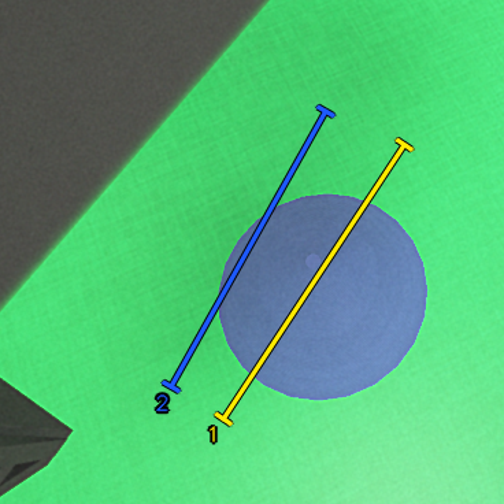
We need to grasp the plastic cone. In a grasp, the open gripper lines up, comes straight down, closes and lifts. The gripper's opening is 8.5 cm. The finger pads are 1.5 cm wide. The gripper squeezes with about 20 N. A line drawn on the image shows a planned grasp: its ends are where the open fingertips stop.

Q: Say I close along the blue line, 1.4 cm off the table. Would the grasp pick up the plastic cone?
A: No.
